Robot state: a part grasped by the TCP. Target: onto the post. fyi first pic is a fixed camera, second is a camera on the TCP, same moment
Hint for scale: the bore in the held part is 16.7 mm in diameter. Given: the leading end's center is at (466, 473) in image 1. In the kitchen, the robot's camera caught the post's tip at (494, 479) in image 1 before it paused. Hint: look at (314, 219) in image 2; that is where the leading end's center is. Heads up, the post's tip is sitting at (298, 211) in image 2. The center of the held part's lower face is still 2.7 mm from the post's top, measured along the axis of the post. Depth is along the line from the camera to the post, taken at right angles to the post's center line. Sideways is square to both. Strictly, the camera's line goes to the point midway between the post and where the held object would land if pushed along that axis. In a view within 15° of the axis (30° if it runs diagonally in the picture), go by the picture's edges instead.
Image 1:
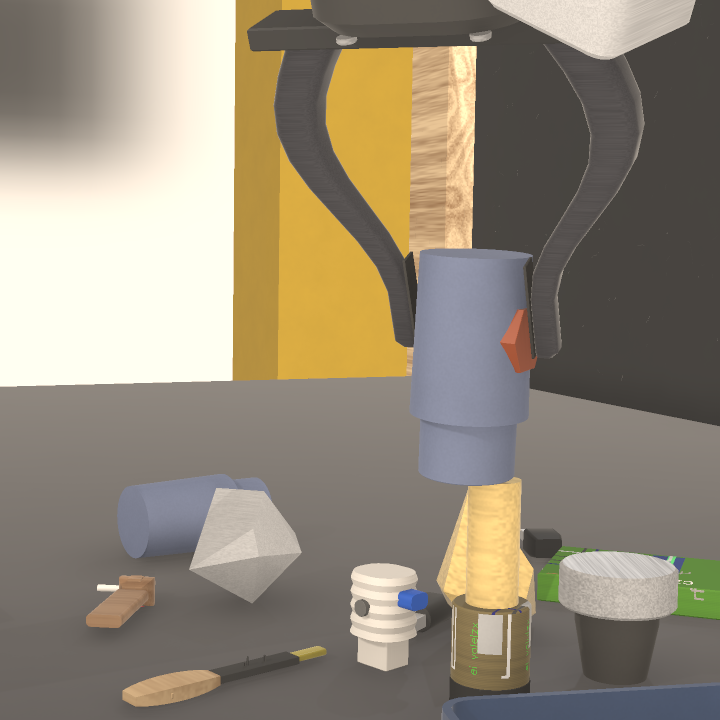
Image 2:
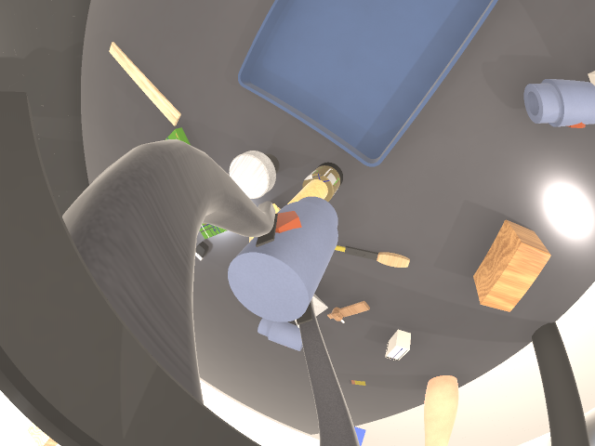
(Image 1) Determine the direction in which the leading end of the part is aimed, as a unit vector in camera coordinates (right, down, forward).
[-0.03, 0.98, 0.17]
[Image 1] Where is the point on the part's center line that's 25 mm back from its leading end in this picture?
(470, 387)
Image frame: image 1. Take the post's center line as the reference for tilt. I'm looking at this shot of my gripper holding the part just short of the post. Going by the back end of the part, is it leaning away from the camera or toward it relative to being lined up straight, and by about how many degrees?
Toward the camera, 5°
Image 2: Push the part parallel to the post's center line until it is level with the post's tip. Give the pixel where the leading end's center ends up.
(315, 217)
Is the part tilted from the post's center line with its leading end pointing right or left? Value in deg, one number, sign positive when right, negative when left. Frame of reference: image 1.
-1
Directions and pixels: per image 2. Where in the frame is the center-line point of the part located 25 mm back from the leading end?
(300, 240)
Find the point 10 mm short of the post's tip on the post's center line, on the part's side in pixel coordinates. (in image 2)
(291, 219)
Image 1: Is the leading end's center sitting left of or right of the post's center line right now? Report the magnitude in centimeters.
0.83 cm left
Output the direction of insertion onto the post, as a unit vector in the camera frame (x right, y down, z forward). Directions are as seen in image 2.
[0.37, -0.47, 0.80]
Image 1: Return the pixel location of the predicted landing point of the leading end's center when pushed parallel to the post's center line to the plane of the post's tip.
(465, 482)
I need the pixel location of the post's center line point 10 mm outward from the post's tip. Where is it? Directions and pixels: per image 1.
(495, 445)
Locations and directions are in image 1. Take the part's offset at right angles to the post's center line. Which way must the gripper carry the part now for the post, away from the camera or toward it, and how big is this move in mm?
Away from the camera, 6.7 mm.
